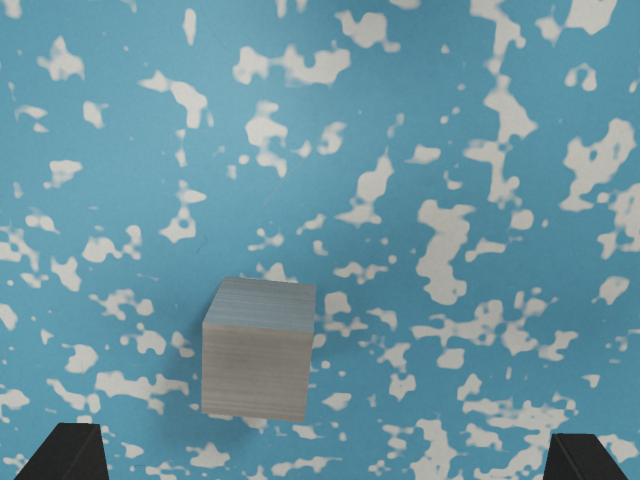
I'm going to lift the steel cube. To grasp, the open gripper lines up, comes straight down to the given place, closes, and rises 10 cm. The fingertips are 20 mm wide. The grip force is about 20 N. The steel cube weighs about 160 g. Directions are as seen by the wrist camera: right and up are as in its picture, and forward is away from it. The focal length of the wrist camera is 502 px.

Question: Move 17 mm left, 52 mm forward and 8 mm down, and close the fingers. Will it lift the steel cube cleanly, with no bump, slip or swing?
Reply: No.

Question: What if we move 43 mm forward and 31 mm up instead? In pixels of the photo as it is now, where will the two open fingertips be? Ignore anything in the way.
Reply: (171, 287) and (474, 293)
